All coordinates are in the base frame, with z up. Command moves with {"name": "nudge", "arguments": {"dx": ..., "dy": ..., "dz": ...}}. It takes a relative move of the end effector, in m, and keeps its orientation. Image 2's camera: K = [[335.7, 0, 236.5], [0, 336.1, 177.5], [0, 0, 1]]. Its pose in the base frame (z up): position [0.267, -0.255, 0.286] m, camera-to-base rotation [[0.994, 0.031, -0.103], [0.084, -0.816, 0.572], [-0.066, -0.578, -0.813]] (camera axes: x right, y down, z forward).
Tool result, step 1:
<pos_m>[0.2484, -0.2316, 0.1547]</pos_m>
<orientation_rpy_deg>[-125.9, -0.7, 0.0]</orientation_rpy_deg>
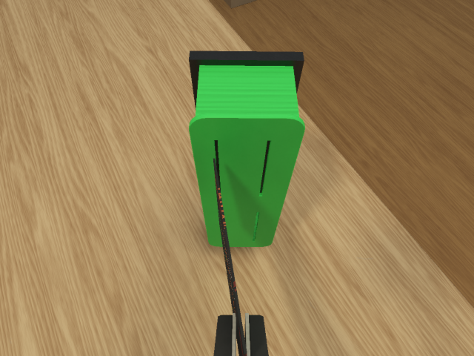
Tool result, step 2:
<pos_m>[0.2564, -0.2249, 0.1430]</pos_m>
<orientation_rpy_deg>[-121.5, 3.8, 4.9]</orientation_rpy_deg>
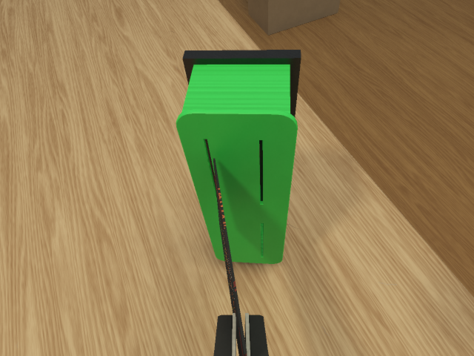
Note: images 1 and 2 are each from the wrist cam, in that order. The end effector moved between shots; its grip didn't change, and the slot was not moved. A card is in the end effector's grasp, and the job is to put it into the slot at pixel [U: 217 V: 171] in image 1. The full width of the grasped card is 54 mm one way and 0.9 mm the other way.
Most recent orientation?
[-121.5, 3.8, 4.9]

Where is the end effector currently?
[0.2564, -0.2249, 0.1430]
